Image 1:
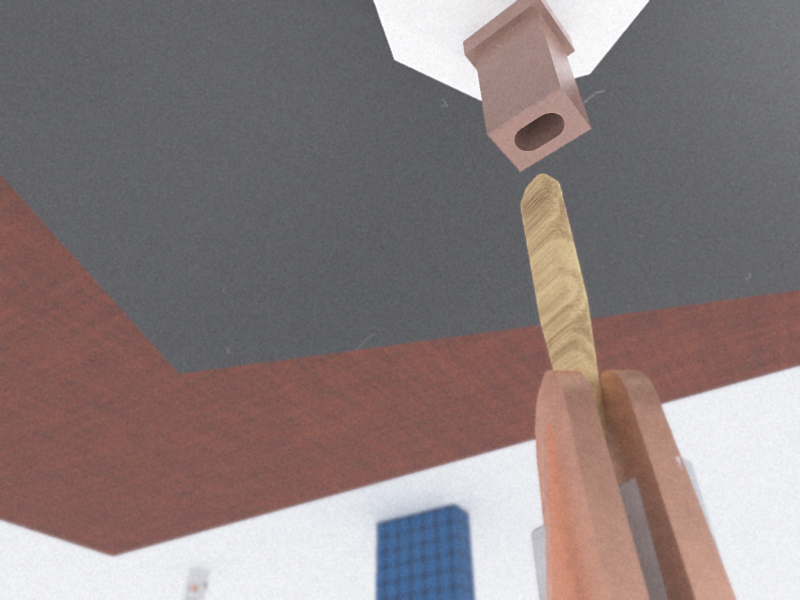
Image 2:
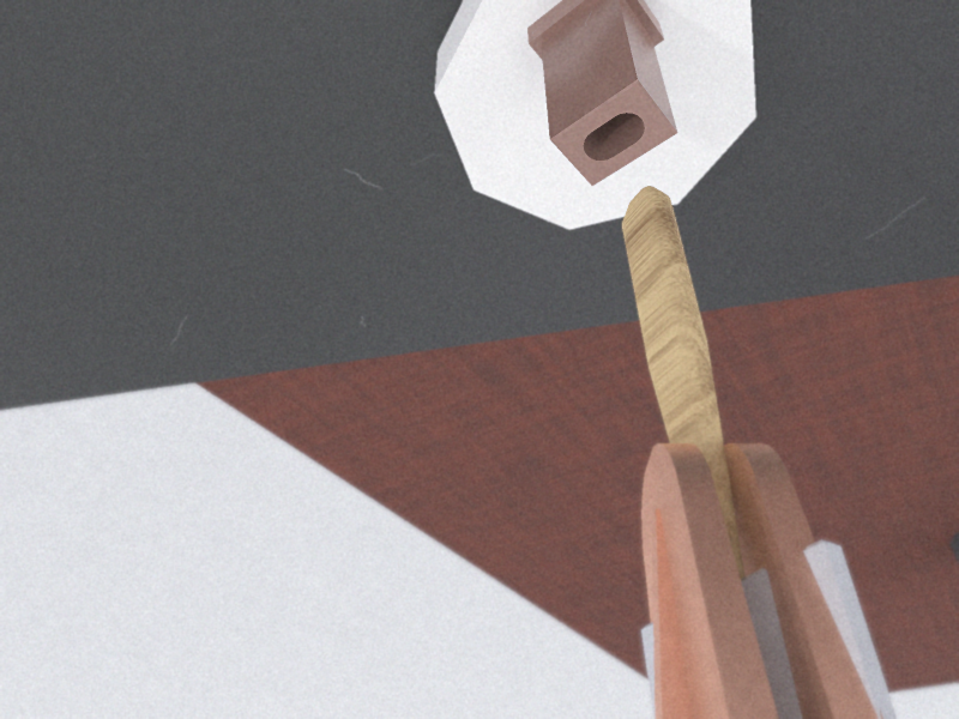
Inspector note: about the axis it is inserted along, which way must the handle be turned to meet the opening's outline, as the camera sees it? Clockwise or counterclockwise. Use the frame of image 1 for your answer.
clockwise
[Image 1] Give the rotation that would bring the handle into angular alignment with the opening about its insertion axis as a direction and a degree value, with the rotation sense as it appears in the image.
clockwise 20.7 deg
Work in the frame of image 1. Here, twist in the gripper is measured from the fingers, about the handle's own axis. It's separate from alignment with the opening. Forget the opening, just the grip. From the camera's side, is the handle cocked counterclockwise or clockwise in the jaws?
clockwise
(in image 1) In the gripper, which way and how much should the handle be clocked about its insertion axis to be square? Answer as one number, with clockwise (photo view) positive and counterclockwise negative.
-28.9°
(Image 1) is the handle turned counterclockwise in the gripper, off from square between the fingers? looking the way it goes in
no
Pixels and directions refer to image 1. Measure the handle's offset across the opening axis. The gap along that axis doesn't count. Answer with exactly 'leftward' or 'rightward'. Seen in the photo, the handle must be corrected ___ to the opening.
rightward
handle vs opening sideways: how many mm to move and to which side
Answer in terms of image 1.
2.9 mm, right
